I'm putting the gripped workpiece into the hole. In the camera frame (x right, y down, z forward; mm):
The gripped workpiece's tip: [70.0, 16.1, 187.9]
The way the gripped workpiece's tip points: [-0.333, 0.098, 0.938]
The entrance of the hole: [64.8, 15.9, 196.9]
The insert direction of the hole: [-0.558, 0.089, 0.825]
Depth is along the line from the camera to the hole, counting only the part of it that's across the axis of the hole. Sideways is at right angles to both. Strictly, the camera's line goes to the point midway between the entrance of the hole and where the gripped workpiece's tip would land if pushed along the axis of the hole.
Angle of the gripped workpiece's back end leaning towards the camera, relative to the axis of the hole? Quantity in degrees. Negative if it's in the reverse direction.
14
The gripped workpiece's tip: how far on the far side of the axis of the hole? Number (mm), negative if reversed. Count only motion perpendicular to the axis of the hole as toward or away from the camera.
-0.7
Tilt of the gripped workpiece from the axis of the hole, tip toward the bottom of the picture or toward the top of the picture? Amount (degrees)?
0 degrees
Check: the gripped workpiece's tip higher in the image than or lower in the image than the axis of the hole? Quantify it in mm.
lower, 1.2 mm
